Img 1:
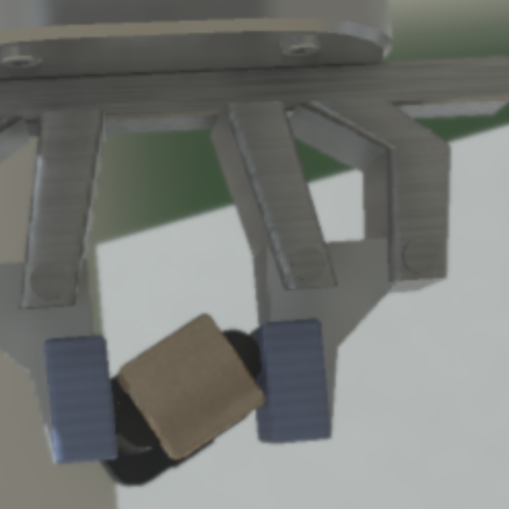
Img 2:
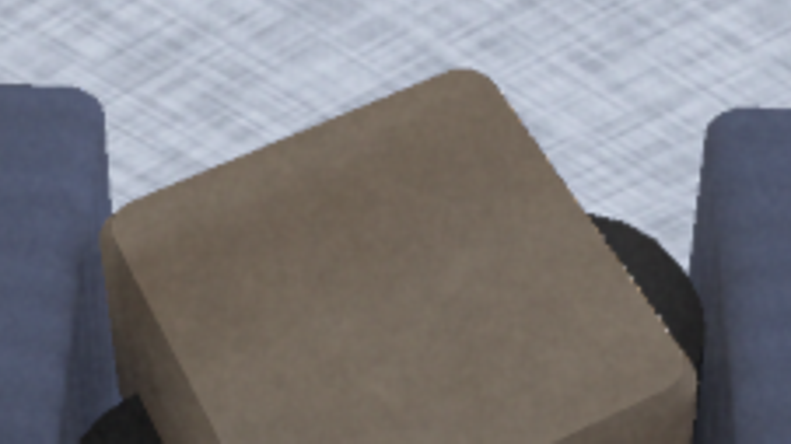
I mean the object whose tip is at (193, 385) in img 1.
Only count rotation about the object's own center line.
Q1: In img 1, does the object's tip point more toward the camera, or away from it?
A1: toward
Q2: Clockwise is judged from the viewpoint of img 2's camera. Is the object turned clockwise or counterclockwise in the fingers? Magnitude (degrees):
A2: counterclockwise, 29°
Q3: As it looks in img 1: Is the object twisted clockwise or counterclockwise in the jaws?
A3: counterclockwise
